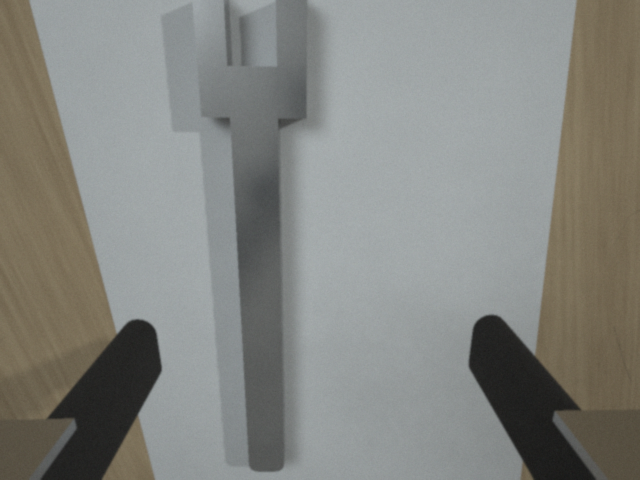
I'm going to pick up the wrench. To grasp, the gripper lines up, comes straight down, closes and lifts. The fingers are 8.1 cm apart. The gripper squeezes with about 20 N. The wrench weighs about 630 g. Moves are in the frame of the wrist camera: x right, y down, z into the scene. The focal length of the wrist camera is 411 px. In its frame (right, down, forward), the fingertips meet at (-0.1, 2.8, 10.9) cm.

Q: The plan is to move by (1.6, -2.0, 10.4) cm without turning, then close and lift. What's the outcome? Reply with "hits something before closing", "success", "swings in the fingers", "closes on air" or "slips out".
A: hits something before closing

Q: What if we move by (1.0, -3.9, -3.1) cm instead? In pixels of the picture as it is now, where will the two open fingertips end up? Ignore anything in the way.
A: (152, 184) and (579, 180)

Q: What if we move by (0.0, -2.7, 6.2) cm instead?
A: (219, 242) and (414, 240)

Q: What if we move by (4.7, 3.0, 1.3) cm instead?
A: (336, 436) and (609, 432)

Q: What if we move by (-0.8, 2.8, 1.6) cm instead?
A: (154, 424) and (421, 420)

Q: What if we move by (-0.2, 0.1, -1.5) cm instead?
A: (129, 370) and (483, 365)

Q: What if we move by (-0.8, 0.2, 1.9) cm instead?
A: (159, 339) and (421, 335)

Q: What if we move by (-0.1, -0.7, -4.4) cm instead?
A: (44, 378) and (564, 370)
